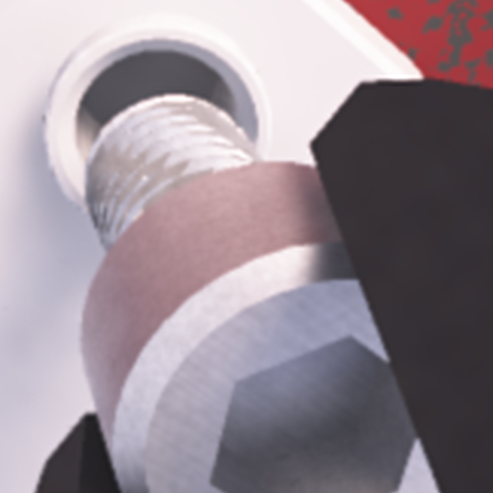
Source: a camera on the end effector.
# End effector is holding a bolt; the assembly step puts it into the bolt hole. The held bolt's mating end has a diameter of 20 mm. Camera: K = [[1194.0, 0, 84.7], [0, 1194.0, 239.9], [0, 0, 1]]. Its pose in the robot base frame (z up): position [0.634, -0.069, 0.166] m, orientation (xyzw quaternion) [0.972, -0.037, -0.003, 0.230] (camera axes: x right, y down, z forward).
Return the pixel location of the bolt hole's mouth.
(157, 135)

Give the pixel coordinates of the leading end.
(165, 174)

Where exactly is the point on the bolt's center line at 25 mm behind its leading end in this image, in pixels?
(223, 273)

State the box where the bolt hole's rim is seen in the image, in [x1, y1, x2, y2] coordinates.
[74, 55, 241, 211]

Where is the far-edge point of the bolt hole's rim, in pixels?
(171, 210)

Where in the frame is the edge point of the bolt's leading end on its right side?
(241, 155)

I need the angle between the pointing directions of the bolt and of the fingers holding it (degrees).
9

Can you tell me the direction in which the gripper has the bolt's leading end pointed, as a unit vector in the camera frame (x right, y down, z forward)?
[-0.16, -0.43, 0.89]

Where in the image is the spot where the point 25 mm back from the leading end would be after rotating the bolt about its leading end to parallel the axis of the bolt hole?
(184, 278)

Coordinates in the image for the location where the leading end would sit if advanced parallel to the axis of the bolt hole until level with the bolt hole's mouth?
(160, 144)

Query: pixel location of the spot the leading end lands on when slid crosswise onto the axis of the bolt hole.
(163, 165)

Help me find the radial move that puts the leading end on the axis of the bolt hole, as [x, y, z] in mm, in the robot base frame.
[-0.2, 1.1, 0.0]

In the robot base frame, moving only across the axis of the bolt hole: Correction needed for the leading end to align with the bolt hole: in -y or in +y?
+y

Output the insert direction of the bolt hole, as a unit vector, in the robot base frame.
[0.00, 0.00, -1.00]

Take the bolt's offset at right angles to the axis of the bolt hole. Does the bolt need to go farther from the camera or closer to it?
Closer to the camera, by 1.2 mm.

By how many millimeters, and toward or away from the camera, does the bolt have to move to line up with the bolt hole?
1.2 mm toward the camera.

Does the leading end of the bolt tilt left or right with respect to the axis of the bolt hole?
left

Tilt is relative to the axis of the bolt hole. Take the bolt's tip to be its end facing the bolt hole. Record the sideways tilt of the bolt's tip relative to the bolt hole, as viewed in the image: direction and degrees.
Left, 9°
